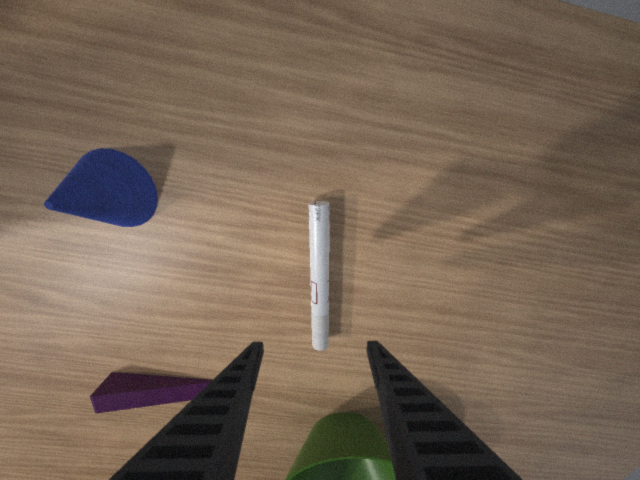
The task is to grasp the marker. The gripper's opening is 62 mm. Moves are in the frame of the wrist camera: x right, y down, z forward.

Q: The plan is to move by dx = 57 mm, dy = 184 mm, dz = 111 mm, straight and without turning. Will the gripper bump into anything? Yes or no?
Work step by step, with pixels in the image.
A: Path of the gripper's tip: (315, 346) to (371, 471)
Height above the table: 77 mm to 43 mm
After 158 mm, a finger hits the bowl at (327, 460).
Answer: Yes

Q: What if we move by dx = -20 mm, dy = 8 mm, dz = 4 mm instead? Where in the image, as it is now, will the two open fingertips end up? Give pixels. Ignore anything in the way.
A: (232, 356) and (333, 355)

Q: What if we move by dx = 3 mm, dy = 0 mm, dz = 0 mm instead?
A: (269, 346) and (372, 345)

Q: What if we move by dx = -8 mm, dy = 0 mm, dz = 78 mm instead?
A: (275, 308) and (342, 308)

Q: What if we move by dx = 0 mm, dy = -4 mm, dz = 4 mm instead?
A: (265, 338) and (365, 337)
